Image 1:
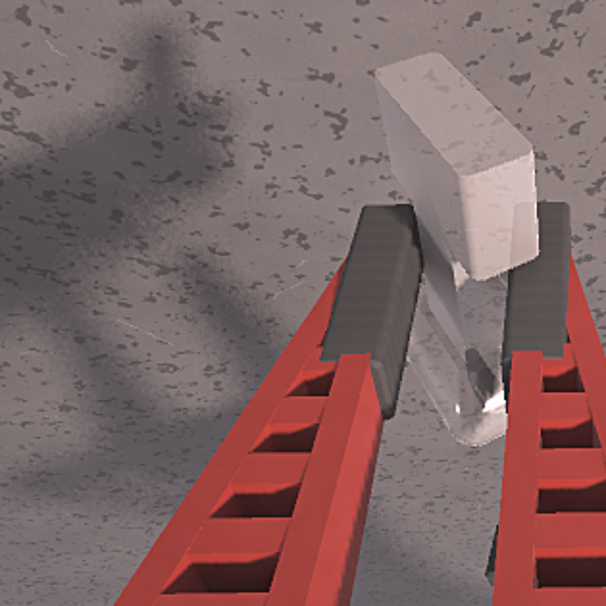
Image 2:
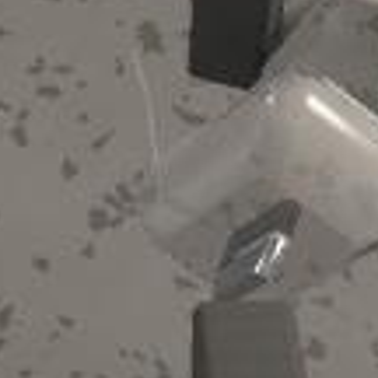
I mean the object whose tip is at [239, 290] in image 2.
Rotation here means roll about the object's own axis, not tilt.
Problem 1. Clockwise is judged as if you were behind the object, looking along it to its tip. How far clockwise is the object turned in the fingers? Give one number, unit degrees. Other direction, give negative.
-32
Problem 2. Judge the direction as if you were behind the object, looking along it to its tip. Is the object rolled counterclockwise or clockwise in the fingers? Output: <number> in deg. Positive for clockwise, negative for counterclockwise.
-32
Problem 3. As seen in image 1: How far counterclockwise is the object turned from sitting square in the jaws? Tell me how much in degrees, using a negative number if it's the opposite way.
32
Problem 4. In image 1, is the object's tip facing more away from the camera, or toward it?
away
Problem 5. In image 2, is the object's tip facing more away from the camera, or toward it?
toward
